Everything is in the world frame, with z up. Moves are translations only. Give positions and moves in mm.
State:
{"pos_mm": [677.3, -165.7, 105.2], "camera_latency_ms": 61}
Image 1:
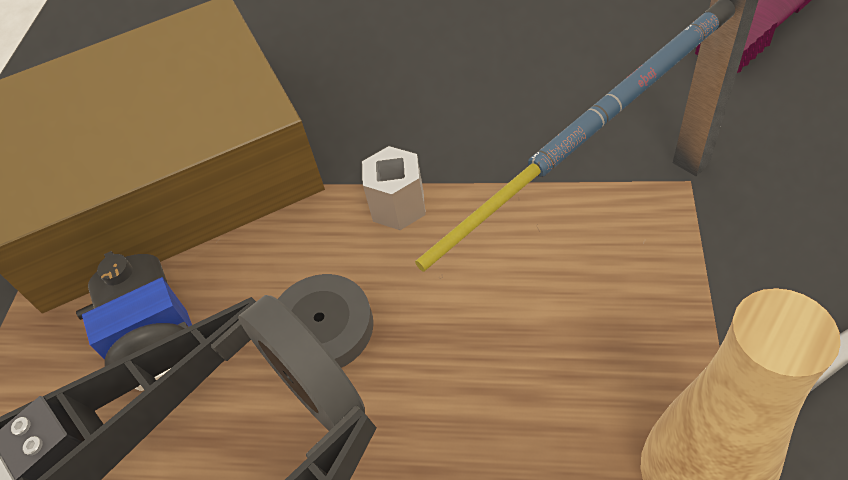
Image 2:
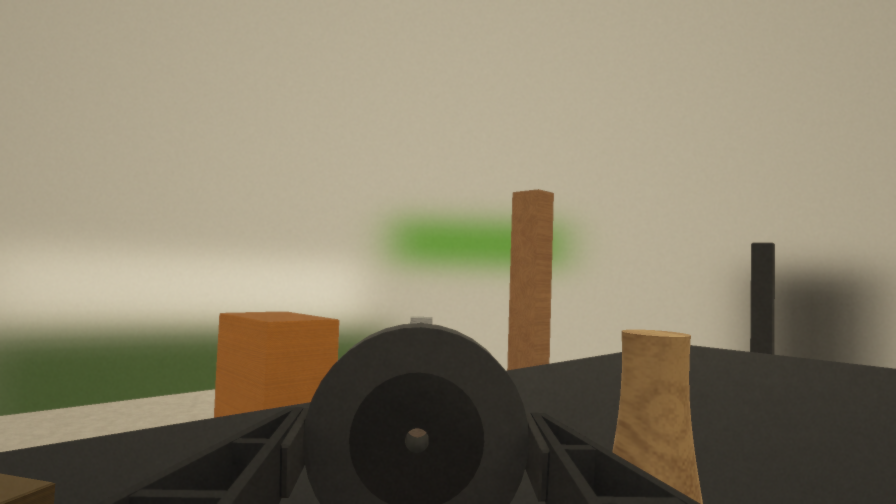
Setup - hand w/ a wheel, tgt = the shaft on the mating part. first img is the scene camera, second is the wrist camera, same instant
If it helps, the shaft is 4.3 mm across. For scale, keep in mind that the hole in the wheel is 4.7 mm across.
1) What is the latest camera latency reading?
61 ms
